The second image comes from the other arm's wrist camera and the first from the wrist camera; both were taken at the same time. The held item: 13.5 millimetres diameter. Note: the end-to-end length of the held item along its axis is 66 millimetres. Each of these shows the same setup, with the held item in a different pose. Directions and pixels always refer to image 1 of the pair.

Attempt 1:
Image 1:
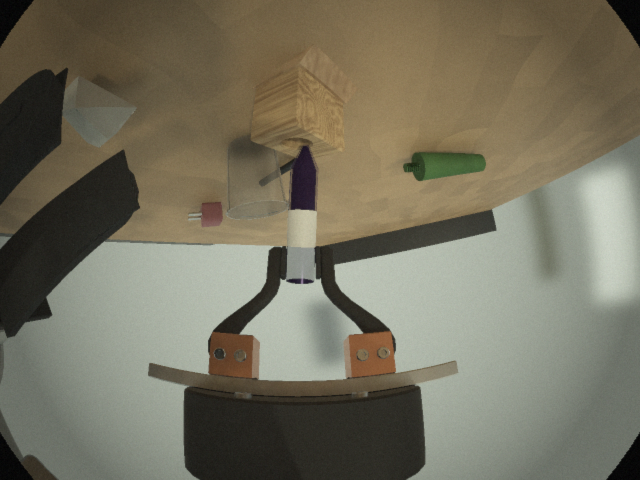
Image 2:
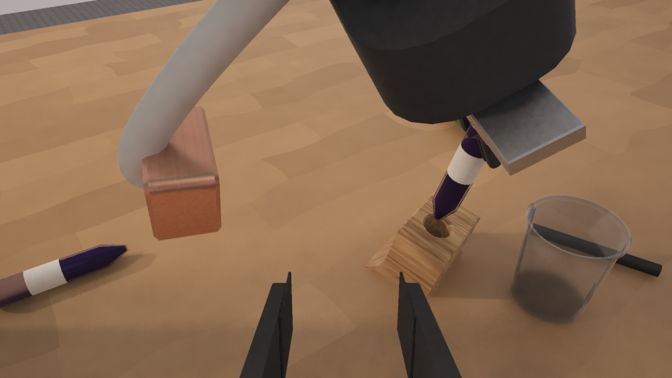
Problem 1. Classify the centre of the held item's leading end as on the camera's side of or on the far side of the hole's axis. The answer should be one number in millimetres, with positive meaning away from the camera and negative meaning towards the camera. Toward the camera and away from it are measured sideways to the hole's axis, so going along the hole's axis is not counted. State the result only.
1
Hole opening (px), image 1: (296, 144)
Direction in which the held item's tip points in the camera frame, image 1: [0.04, -1.00, -0.02]
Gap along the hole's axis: 0 mm

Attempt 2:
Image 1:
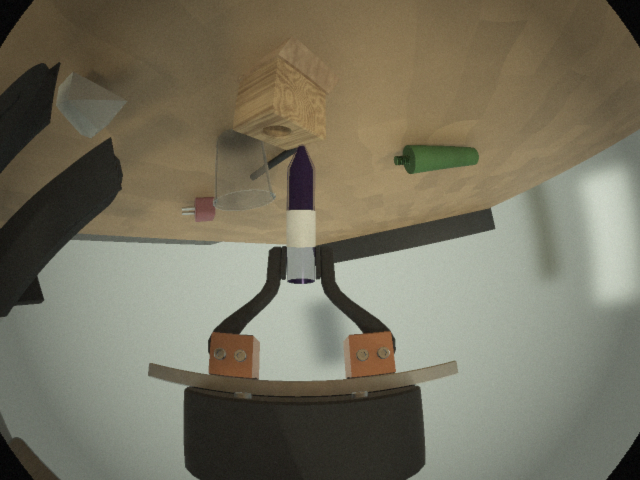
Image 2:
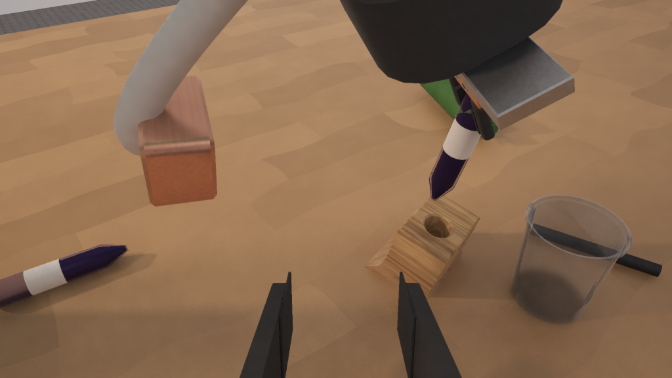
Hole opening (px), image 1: (276, 132)
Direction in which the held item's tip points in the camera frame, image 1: [0.00, -1.00, -0.02]
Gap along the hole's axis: 7 mm

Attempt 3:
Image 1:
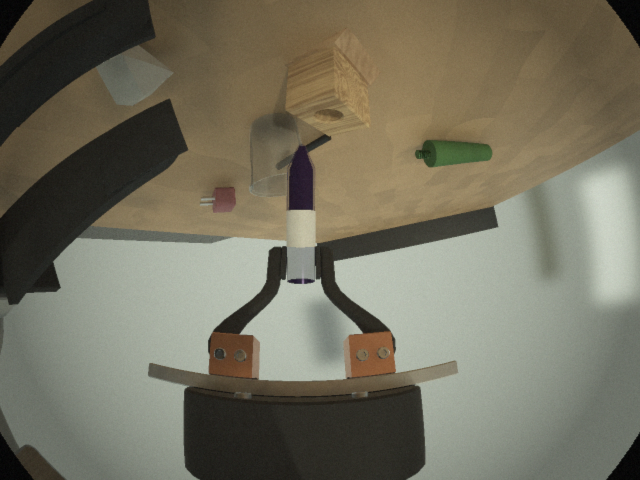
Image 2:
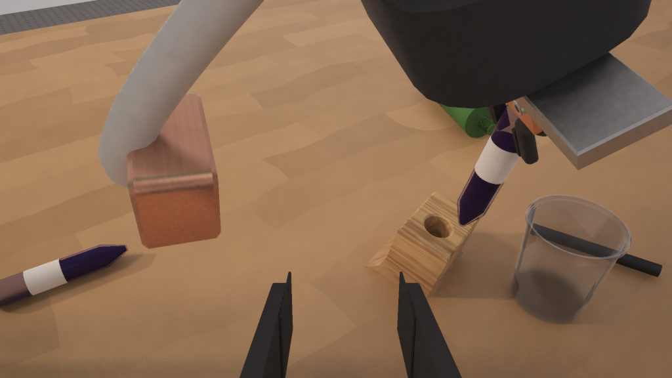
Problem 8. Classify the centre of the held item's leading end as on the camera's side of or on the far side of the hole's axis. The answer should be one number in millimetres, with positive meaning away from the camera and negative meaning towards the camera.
-1
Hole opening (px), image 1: (328, 116)
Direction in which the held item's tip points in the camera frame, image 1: [0.00, -1.00, -0.02]
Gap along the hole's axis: 17 mm

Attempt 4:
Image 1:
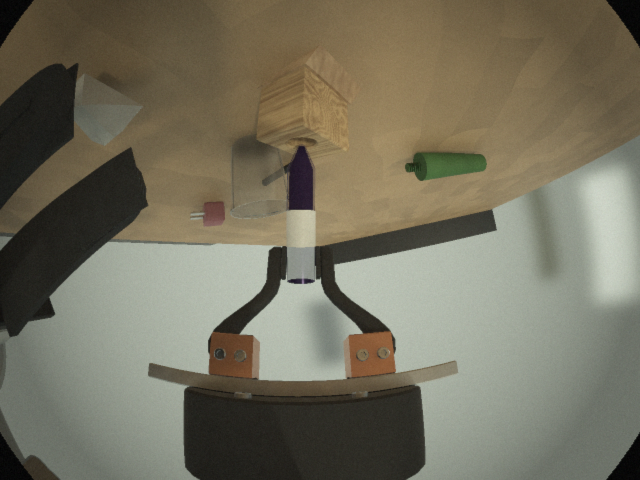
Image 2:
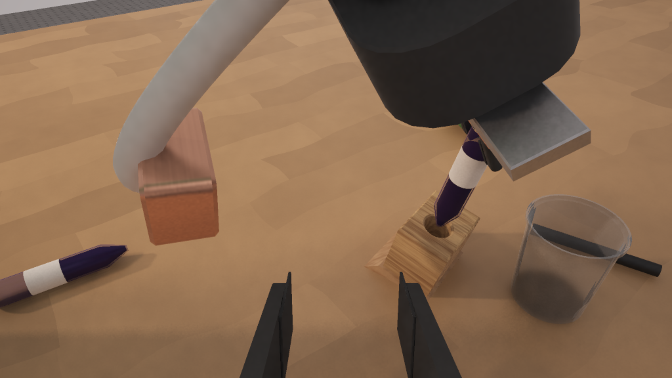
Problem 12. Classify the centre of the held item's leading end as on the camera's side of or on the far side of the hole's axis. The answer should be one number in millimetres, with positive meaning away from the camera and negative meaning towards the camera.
0
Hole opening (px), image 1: (301, 143)
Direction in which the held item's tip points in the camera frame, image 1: [0.00, -1.00, -0.02]
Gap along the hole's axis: 1 mm

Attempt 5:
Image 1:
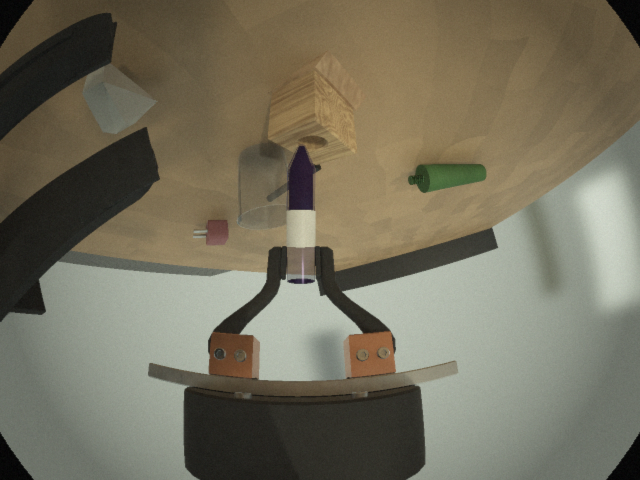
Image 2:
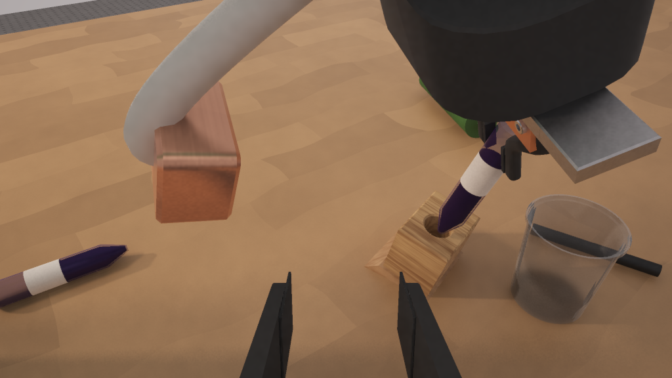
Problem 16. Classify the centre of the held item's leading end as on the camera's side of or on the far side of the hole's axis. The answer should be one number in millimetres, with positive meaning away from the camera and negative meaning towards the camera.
-2
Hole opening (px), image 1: (312, 144)
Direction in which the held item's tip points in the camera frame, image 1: [0.00, -1.00, -0.02]
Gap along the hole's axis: 2 mm
